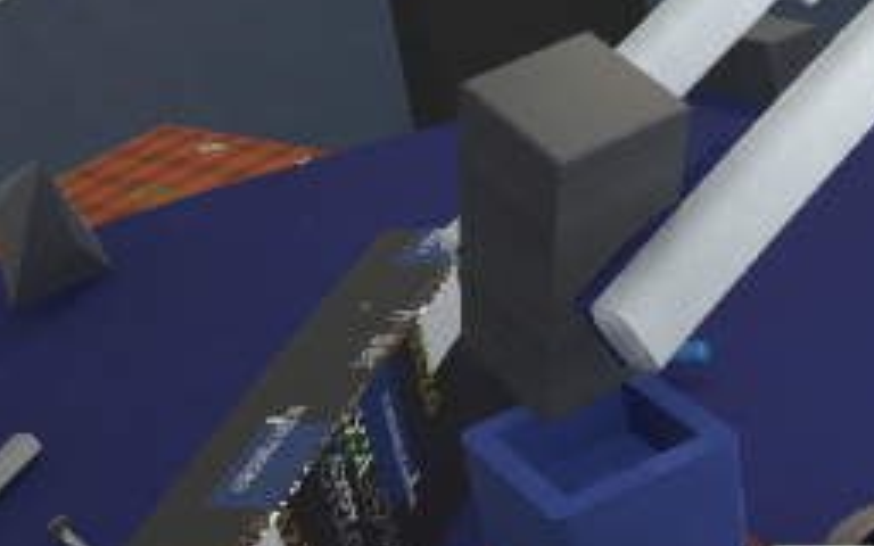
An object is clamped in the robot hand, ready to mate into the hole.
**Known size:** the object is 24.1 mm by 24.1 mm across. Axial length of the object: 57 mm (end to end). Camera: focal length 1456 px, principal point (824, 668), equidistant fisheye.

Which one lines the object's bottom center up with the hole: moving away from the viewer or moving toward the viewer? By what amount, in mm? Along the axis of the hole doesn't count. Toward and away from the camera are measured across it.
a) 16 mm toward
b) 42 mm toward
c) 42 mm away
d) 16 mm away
a
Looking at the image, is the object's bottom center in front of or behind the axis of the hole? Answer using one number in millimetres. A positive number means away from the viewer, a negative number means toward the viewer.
16
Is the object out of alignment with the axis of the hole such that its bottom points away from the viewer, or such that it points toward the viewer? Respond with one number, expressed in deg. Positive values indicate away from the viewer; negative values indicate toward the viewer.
18
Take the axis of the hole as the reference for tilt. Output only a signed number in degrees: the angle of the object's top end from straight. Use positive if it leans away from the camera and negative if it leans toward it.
-18
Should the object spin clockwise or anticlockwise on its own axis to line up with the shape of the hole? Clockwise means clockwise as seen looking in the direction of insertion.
Clockwise
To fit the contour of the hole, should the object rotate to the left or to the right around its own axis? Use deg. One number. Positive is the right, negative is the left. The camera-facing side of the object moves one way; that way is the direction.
-8
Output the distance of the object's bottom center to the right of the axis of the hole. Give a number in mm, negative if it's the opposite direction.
-4
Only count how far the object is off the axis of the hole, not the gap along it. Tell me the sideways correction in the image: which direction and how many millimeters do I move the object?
Right, 4 mm
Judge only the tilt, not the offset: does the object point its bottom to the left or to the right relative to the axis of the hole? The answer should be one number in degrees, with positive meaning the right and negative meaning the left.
-9
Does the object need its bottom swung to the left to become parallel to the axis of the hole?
No
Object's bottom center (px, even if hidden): (558, 355)
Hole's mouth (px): (594, 433)
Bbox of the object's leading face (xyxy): [466, 291, 652, 426]
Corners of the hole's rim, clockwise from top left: (492, 433), (619, 377), (701, 434), (566, 497)
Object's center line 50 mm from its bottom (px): (572, 126)
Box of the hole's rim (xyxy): [492, 377, 701, 497]
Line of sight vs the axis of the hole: 58 degrees
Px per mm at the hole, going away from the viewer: 3.2
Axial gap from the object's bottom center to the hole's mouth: 7 mm
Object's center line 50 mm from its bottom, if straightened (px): (513, 84)
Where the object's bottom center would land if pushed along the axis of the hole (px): (564, 389)
